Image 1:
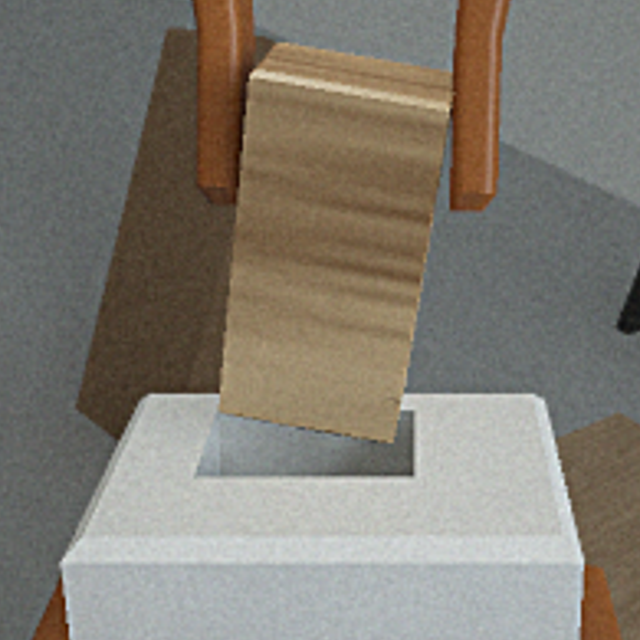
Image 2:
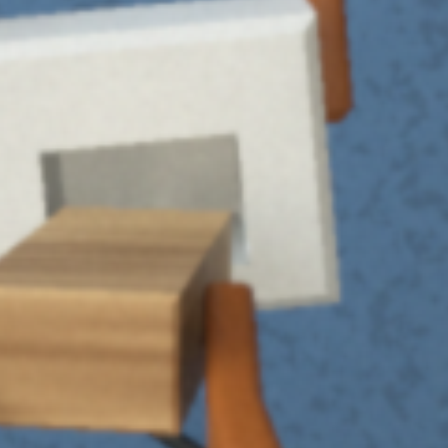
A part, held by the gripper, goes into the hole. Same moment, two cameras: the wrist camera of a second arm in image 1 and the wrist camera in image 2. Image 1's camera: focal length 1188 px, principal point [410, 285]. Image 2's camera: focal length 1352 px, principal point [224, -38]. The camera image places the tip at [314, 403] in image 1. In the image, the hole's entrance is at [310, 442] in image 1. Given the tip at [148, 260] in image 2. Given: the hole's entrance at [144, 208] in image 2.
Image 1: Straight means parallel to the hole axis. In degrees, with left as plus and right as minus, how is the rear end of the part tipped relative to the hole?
-8°
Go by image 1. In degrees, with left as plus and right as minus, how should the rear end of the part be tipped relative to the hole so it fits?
+8°
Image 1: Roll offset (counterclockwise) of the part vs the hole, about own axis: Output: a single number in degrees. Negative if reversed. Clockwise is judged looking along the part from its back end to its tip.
-5
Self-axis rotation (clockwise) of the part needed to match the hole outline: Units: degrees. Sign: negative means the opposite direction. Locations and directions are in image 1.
-5
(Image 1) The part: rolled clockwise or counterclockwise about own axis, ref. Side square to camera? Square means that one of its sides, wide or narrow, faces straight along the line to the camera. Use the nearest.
clockwise
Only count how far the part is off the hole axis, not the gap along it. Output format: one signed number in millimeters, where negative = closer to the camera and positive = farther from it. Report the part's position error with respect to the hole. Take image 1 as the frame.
6
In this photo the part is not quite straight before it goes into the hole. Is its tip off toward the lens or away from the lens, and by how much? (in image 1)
Away from the lens, 7°
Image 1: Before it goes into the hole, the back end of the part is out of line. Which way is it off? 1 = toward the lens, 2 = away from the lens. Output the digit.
1
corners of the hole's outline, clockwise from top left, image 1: [216, 410], [414, 410], [415, 478], [193, 478]
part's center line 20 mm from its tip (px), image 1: [335, 248]
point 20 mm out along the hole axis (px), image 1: [305, 274]
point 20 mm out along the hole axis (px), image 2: [140, 261]
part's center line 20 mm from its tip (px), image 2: [113, 304]
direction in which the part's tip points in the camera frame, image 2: [0.12, -0.01, 0.99]
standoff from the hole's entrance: 2 mm
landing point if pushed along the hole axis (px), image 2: [148, 254]
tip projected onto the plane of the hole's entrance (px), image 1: [314, 419]
